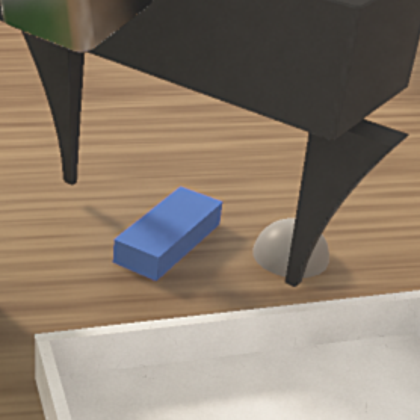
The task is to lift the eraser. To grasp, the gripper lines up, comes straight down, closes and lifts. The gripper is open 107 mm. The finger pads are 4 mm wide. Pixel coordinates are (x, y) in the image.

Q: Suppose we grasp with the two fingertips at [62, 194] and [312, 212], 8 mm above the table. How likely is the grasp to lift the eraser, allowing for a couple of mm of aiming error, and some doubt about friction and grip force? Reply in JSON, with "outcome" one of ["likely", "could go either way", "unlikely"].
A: {"outcome": "could go either way"}
